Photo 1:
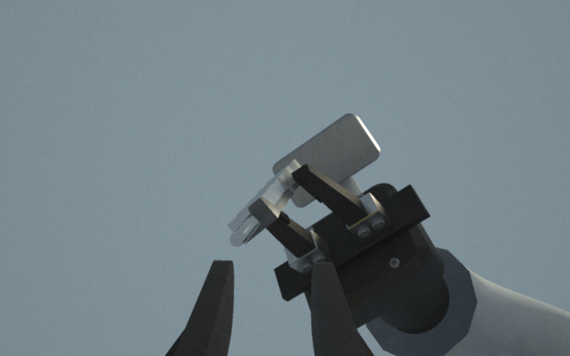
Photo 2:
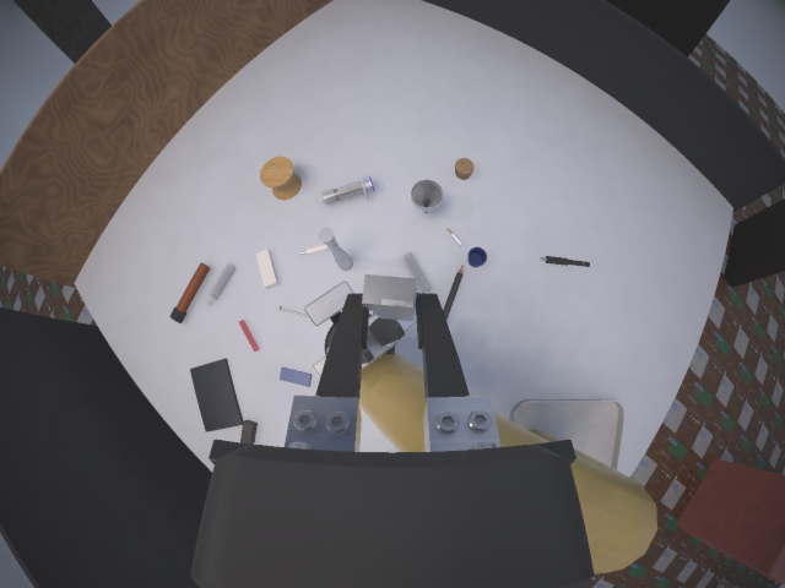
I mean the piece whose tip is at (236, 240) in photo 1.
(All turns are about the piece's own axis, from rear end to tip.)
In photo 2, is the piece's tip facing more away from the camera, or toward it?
away
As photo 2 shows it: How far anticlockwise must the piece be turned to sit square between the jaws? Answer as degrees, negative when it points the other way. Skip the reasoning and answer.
6
